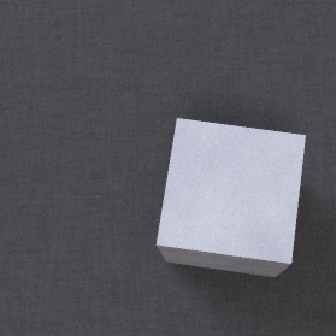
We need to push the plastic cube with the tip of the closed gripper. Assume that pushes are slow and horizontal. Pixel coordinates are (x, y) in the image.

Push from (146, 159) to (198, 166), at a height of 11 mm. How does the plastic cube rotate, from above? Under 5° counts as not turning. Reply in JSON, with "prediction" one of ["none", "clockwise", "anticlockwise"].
{"prediction": "clockwise"}

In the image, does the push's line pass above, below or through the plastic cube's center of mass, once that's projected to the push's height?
Above it

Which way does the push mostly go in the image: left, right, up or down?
right
